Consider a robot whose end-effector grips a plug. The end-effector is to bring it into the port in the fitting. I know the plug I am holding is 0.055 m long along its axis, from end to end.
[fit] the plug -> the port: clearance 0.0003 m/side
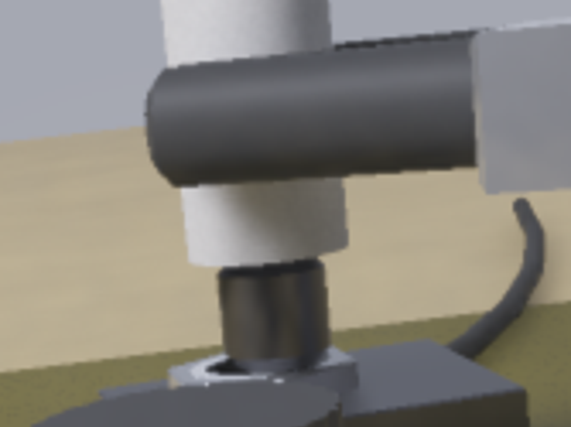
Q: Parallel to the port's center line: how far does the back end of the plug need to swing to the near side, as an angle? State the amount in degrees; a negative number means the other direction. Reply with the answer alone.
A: 0
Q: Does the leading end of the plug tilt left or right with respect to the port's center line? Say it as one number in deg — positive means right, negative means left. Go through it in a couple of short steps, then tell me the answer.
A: Leading end at (279, 365)
30 mm back along its center line: (256, 119)
If it were straight, that would be at (252, 119)
The difference has a component of 3.9 px right
At about 8.34 px/mm, that's 3.9 / 8.34 = 0.5 mm
Its back end leans asin(0.5 / 30) = 1° that way, so its leading end points left
Final answer: -1
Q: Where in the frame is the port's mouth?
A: (260, 363)
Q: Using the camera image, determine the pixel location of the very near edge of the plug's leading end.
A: (280, 372)
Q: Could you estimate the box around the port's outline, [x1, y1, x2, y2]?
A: [205, 351, 315, 376]
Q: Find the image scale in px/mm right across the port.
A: 7.9
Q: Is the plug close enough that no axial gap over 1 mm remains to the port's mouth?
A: Yes
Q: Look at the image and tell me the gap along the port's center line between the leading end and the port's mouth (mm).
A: 0.2 mm
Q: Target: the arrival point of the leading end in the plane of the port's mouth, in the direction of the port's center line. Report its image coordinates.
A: (279, 367)
